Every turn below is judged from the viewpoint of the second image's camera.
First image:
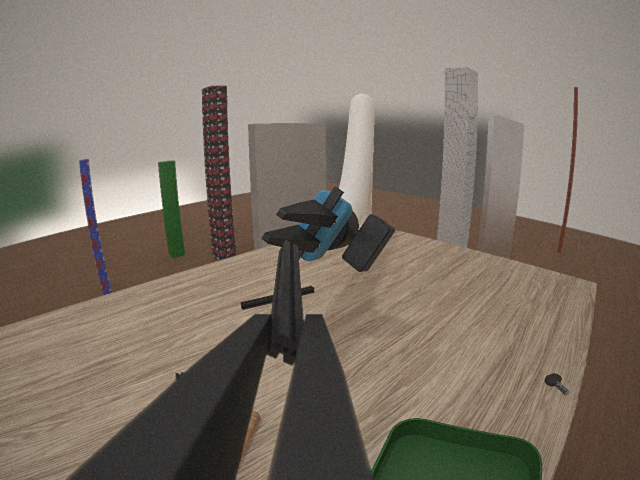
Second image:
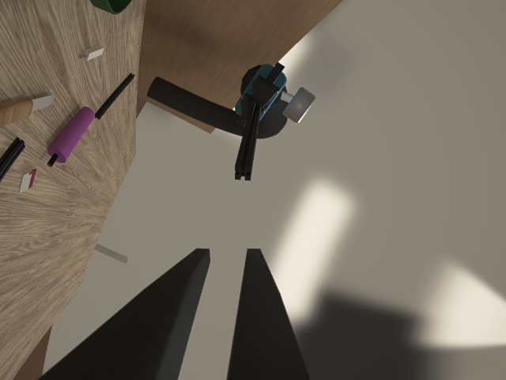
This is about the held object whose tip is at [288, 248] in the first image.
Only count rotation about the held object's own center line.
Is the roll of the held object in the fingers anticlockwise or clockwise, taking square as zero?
Anticlockwise
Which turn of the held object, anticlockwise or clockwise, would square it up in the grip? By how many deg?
30 degrees clockwise
